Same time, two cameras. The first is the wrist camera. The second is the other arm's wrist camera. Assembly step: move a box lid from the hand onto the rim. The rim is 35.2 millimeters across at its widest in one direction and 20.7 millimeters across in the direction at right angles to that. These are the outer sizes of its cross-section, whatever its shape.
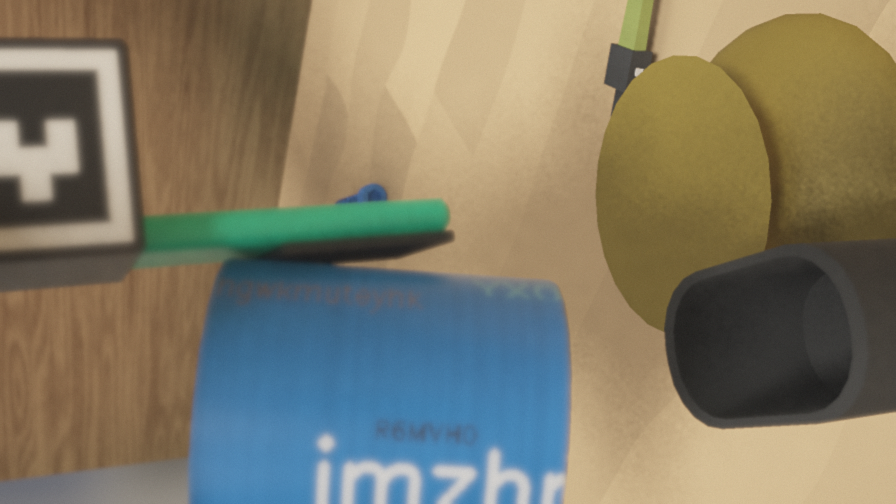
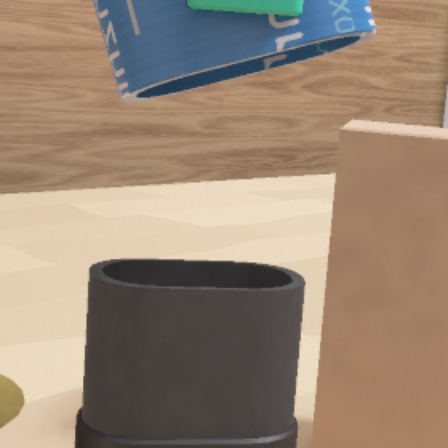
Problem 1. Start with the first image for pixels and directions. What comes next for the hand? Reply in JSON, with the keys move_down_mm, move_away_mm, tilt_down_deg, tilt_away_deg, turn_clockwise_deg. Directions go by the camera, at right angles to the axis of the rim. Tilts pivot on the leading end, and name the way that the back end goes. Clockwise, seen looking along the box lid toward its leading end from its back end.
{"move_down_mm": -5.0, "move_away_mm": 5.0, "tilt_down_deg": 10, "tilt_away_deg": -18, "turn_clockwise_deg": -7}
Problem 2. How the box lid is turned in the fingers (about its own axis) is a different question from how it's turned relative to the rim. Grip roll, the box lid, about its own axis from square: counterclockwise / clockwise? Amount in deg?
counterclockwise, 1°
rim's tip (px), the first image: (751, 341)
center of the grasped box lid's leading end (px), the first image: (529, 413)
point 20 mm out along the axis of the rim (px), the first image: (613, 356)
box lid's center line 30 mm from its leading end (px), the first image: (232, 395)
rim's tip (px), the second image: (198, 273)
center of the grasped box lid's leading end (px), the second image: (249, 67)
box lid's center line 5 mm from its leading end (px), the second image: (240, 36)
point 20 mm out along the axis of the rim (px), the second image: (207, 152)
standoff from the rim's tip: 34.2 mm
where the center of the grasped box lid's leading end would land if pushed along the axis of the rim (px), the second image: (233, 282)
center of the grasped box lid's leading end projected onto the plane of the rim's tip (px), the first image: (787, 380)
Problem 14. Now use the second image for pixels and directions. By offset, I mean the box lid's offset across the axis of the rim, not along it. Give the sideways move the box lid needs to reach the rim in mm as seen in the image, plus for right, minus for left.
-5.7 mm
